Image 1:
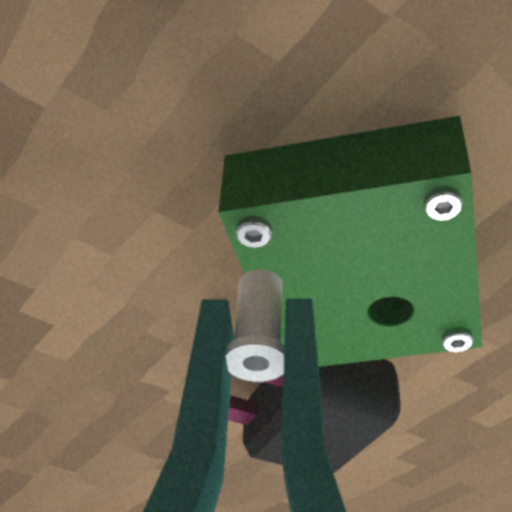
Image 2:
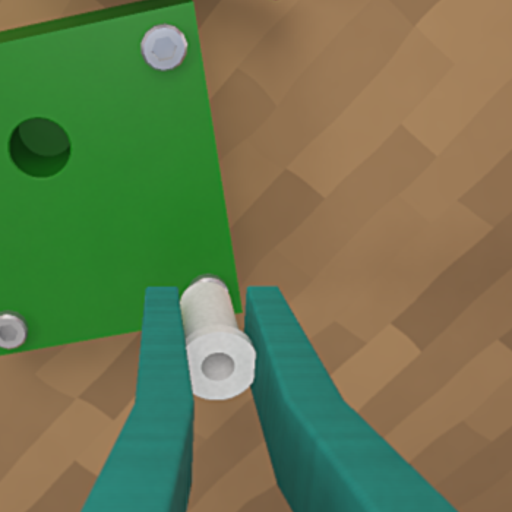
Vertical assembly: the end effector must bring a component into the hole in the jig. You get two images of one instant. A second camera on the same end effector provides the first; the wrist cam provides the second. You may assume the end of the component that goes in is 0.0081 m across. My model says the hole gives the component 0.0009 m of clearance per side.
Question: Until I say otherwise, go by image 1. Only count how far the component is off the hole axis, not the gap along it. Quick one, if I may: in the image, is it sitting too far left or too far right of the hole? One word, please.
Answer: left
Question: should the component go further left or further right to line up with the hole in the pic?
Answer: further right
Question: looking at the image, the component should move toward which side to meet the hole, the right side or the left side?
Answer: the right side
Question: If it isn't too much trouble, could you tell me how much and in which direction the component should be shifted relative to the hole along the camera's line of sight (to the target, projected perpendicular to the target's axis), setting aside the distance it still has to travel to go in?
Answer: 23.0 mm away from the camera
